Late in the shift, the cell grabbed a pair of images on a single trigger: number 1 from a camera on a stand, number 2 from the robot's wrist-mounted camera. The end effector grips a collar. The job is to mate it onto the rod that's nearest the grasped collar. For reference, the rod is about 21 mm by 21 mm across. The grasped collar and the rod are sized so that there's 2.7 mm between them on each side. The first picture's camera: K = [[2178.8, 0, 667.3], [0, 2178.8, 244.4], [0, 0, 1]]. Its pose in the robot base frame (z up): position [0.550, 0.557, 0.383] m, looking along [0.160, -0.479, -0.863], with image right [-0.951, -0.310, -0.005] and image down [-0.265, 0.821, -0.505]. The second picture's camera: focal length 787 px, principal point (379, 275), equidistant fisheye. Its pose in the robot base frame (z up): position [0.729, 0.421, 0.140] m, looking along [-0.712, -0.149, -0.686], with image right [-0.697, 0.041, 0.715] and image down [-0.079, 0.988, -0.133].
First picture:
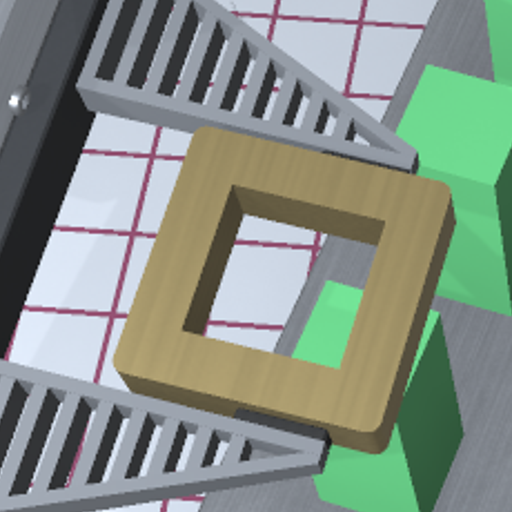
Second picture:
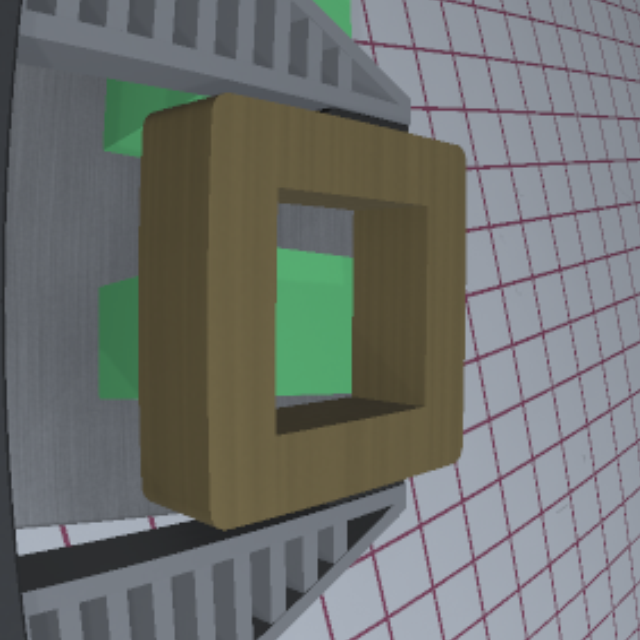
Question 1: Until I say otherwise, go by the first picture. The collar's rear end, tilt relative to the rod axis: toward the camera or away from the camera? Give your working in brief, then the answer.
If it were straight, the collar would be seen about 30° from end-on
It's seen about 22° from end-on
Its rear end leans 30 - 22 = 8° toward the camera, so its leading end points away from the camera
Answer: toward

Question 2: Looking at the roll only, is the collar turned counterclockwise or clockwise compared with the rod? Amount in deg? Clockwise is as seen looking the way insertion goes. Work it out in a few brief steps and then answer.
Across its leading end, its midline runs from (168, 272) to (423, 333)
Matched to the rod, that would run from (172, 263) to (419, 342)
So it's rolled about 4° counterclockwise
Answer: 4° counterclockwise

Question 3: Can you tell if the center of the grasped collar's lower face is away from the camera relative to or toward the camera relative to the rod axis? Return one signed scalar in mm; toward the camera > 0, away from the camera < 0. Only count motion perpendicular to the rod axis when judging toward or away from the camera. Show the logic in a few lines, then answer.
The first picture: leading end at (295, 302), rod at (360, 347)
The second picture: leading end at (283, 305), rod at (310, 322)
Let g be the gap along the axis, d the offset away from the first picture's camera, and s the offset to the right in the first picture
s ≈ -8.3 mm
In the first picture it looks 10.1 mm out along the axis: 0.48 g + 0.88 d + 0.02 s = 10.1
In the second picture it looks -3.1 mm out along the axis: 0.66 g - 0.36 d + 0.66 s = -3.1
Solving: g = 7.7 mm, d = 7.5 mm
Answer: -7.5
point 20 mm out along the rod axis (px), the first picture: (344, 290)
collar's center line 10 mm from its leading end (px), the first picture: (287, 281)
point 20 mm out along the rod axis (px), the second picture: (413, 308)
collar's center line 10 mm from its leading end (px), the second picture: (340, 308)
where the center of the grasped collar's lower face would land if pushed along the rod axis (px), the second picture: (248, 311)
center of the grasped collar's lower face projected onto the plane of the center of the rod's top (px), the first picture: (302, 324)
